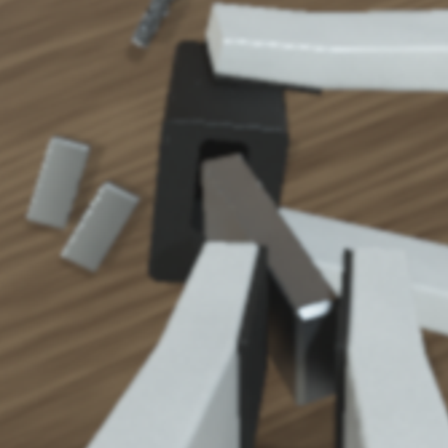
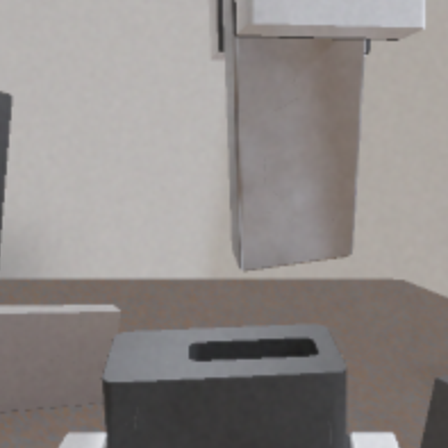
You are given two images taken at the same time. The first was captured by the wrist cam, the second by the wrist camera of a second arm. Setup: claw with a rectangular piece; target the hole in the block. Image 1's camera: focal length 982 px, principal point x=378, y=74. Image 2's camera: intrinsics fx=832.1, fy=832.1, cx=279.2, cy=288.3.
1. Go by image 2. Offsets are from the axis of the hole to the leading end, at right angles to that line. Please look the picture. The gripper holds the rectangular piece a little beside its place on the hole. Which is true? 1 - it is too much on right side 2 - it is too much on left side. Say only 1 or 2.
1
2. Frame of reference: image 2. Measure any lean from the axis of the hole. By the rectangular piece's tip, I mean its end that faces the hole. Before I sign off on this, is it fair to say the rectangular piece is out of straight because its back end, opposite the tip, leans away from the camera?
No
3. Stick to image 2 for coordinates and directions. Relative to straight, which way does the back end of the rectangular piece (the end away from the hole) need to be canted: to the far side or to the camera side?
Far side
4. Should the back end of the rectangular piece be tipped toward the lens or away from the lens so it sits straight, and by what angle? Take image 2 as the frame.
Away from the lens, 20°
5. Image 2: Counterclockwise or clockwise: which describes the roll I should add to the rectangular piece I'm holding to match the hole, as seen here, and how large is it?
Clockwise, 9°.
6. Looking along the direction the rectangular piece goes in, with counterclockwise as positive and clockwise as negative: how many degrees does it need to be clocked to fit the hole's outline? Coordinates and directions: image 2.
-9°
